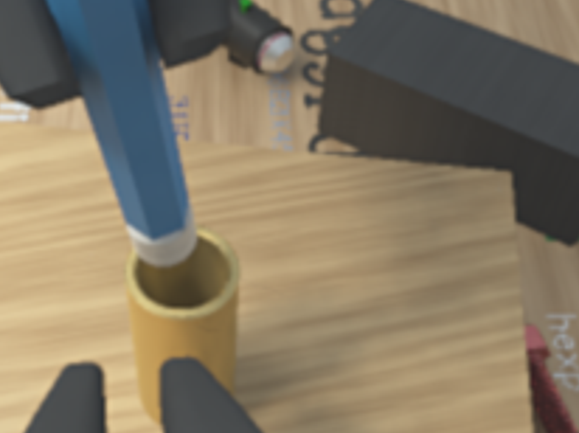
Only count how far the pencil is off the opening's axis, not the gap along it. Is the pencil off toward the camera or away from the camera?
toward the camera
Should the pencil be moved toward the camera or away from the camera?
away from the camera
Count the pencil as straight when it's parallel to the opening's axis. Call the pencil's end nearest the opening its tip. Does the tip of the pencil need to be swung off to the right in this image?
No.
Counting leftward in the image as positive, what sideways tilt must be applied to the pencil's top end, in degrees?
-5°
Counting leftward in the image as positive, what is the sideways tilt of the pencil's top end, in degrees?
5°
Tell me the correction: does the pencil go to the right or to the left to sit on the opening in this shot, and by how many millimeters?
To the right, 2 millimeters
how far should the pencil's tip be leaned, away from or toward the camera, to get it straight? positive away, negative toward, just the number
-10°
